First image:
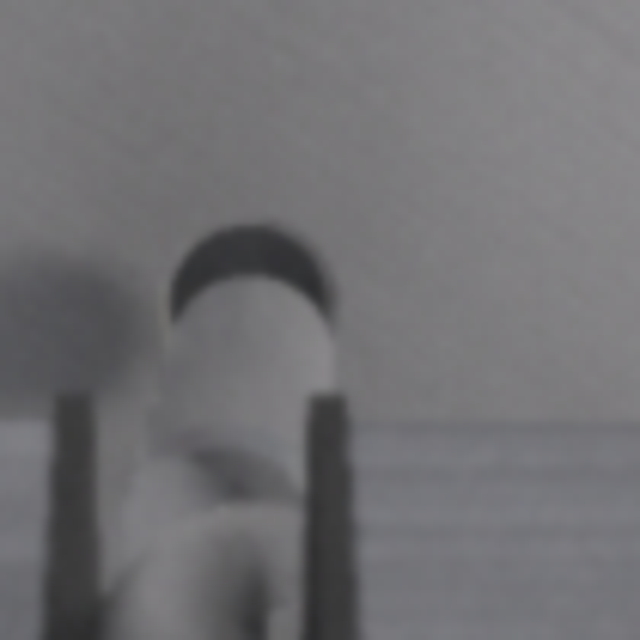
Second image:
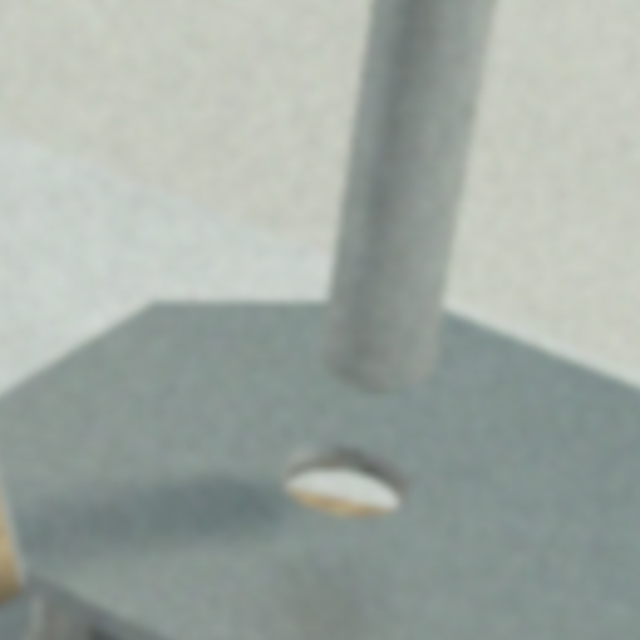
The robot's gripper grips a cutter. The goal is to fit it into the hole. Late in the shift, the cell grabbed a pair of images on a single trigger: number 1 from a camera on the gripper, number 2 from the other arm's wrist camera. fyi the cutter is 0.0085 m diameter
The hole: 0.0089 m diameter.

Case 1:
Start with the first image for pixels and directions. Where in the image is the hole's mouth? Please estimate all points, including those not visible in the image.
[248, 305]
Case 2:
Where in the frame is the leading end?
[250, 354]
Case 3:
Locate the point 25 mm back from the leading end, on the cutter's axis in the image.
[237, 448]
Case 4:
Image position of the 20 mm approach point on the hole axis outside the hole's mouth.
[254, 367]
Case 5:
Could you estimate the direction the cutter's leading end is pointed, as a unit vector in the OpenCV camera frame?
[0.04, -0.15, 0.99]
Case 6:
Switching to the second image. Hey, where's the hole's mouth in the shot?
[345, 480]
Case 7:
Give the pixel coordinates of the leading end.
[373, 370]
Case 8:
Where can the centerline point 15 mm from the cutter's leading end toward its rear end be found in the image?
[402, 193]
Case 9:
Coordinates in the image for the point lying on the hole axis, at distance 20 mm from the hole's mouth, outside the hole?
[391, 253]
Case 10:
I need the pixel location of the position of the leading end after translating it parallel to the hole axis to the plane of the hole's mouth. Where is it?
[350, 486]
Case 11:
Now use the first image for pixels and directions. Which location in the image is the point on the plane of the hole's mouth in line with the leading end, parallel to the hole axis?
[247, 322]
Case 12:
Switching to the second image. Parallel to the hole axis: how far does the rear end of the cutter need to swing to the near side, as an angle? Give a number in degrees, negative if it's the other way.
-1.1
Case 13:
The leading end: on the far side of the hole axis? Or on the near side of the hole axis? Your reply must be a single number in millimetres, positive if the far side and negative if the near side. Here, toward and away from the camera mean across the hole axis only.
-0.8
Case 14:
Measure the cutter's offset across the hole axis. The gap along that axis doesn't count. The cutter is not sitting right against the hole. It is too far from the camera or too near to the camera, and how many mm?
Too near to the camera, by 0.8 mm.
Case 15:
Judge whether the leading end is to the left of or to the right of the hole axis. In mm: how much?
0.5 mm right
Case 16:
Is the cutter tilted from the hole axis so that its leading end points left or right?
right
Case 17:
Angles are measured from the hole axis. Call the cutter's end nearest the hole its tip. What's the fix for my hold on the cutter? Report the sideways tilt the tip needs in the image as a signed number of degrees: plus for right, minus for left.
-2.0°
